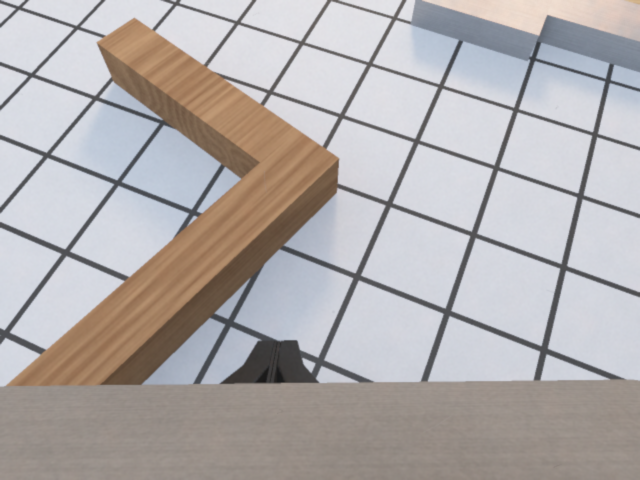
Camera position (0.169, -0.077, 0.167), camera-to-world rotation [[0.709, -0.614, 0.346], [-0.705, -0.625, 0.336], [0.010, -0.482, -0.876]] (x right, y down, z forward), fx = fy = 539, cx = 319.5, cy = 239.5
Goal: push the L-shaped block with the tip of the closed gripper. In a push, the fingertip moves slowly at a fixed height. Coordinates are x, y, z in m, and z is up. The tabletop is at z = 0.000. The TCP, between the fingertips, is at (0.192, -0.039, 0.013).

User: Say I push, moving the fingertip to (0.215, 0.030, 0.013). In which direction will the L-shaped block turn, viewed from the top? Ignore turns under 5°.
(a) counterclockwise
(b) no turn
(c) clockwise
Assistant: b

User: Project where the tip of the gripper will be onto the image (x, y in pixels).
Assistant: (192, 178)

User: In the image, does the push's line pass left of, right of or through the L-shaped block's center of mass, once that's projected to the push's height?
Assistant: Through it

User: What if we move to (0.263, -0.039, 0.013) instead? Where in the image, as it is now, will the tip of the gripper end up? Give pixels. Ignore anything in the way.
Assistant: (435, 216)

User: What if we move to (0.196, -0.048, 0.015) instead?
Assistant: (308, 378)

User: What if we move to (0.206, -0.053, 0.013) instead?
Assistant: (346, 367)

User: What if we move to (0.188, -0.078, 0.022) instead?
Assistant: (368, 477)

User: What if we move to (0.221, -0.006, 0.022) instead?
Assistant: (273, 218)
